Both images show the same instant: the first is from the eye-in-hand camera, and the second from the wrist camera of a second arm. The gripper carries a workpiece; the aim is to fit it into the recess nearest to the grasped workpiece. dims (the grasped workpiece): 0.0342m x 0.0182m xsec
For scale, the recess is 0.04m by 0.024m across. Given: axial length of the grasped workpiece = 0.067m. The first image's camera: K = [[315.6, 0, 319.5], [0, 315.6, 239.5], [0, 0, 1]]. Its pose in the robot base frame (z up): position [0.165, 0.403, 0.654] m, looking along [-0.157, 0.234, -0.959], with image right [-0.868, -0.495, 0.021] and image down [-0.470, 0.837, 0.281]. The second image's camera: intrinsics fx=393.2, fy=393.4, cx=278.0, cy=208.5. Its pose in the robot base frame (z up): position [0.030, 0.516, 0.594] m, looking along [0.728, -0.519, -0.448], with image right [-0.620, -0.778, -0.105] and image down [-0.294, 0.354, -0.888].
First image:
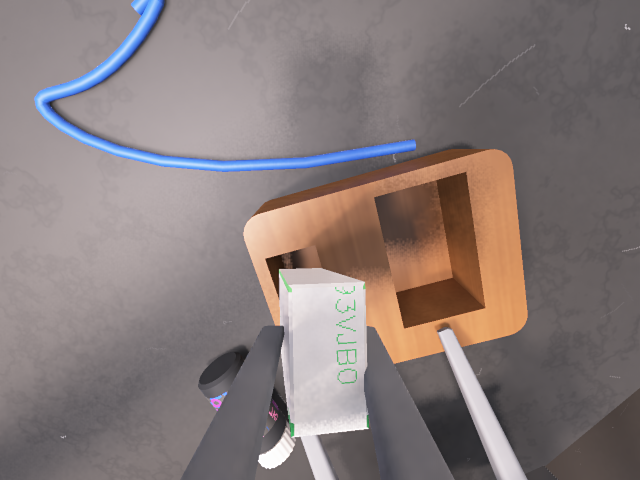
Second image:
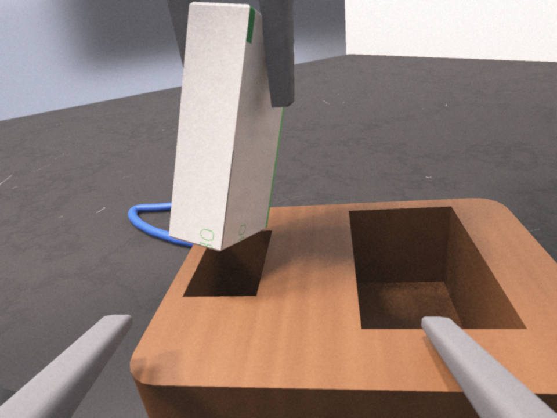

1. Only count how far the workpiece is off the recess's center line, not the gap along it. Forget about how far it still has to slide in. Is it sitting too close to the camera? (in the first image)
No
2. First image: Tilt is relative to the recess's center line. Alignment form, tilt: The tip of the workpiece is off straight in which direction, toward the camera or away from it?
The tip is off straight by 19° away from the camera.
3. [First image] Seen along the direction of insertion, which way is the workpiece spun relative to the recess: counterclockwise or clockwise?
It's spun clockwise.
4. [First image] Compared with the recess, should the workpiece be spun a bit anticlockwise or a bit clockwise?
anticlockwise
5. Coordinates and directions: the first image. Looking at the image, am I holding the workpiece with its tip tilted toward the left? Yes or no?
Yes
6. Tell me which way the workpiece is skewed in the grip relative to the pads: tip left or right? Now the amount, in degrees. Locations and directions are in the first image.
left, 9°
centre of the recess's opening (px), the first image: (302, 290)
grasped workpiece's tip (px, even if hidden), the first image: (300, 307)
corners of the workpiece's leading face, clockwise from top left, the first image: (280, 270), (318, 269), (320, 343), (282, 346)
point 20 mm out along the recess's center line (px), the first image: (300, 311)
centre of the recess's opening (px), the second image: (232, 259)
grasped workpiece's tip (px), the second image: (222, 233)
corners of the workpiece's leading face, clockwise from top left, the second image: (172, 238), (224, 219), (264, 229), (219, 251)
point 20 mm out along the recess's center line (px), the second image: (222, 210)
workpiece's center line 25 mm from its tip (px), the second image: (231, 160)
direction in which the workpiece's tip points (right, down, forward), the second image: [-0.15, 0.96, 0.22]
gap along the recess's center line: 12 mm
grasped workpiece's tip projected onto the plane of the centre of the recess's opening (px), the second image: (228, 263)
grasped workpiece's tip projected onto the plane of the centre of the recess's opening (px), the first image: (301, 294)
